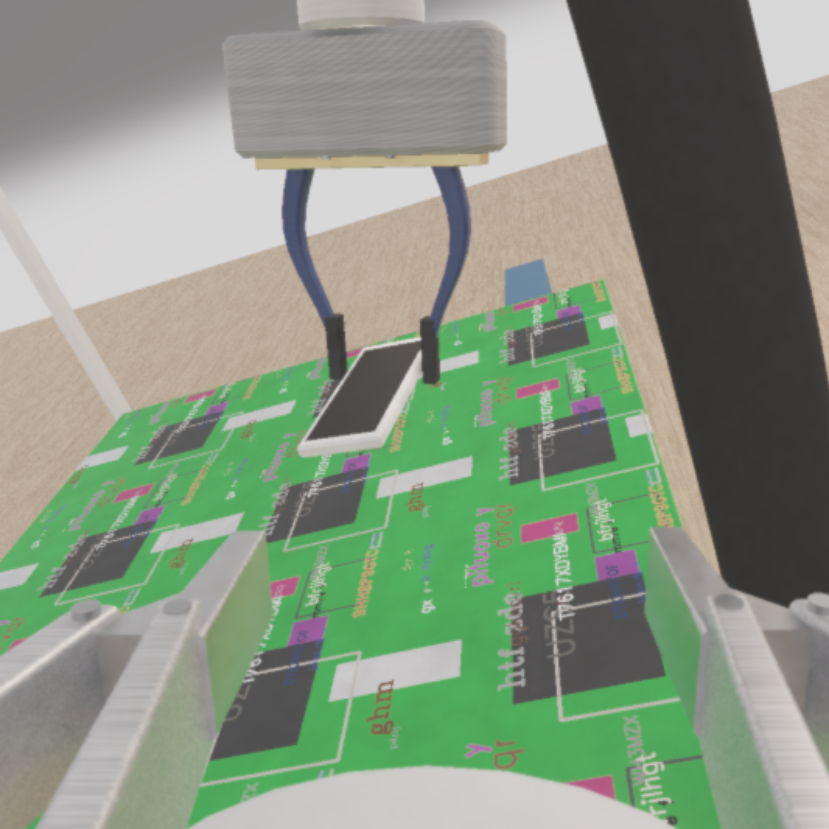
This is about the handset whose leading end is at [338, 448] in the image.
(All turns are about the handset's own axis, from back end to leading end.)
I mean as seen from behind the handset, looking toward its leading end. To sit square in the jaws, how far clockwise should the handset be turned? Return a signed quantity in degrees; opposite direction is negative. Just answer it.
-13
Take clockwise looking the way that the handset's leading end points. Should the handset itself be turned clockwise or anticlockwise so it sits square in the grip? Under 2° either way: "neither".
anticlockwise
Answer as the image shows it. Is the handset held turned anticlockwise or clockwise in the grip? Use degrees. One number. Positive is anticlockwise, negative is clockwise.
13
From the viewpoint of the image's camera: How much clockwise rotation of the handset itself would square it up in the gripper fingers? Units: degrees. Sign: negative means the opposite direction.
13
